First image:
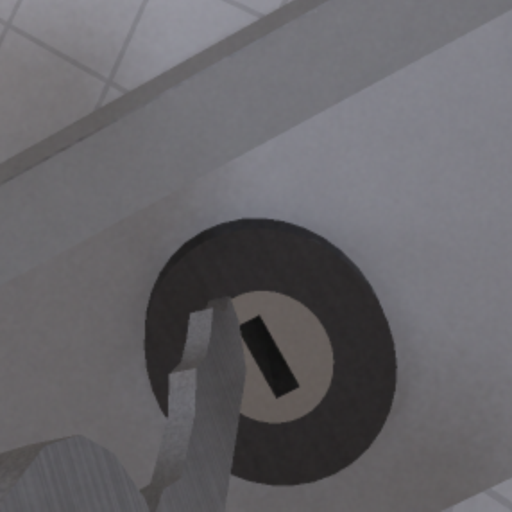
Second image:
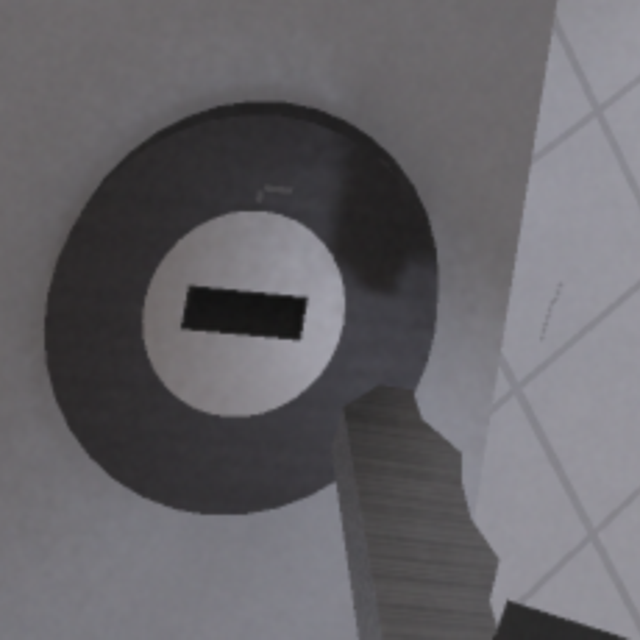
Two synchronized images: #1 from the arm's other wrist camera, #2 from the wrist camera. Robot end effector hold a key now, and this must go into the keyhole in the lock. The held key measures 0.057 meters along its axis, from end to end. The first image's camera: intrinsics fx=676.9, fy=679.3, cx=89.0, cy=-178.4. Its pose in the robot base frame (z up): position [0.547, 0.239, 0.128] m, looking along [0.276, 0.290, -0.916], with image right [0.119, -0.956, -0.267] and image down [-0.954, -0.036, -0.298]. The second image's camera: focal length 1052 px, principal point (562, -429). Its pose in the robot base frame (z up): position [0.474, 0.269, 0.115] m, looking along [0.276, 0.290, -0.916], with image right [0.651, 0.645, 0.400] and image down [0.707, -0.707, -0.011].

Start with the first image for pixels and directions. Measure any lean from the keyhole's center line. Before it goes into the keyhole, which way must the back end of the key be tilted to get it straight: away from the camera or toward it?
The back end must be tilted 6° away from the camera.

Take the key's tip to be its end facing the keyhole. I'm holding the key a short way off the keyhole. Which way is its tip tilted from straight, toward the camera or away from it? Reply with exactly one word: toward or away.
away

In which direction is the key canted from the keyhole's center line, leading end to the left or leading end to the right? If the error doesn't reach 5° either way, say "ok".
right

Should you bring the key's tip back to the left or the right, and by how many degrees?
The left, 11°

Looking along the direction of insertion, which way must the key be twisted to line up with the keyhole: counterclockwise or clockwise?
counterclockwise

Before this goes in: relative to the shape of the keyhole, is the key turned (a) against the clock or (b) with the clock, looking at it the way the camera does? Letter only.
b

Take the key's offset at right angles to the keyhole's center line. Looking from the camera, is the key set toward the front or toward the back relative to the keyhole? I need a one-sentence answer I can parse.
It is set toward the front.

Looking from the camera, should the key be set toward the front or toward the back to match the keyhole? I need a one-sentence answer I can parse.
It should be set toward the back.
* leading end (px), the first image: (223, 310)
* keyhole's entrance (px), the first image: (267, 356)
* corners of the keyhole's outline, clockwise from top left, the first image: (235, 326), (259, 314), (300, 386), (276, 398)
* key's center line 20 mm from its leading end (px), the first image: (185, 473)
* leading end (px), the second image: (390, 407)
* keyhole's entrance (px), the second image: (245, 312)
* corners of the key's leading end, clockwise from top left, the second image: (378, 384), (412, 390), (402, 430), (367, 425)
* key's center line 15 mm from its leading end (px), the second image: (433, 585)
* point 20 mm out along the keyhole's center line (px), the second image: (170, 569)
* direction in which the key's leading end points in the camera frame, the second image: [-0.29, 0.17, 0.94]
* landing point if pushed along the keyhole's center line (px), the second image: (395, 330)
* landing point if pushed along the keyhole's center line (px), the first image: (218, 264)
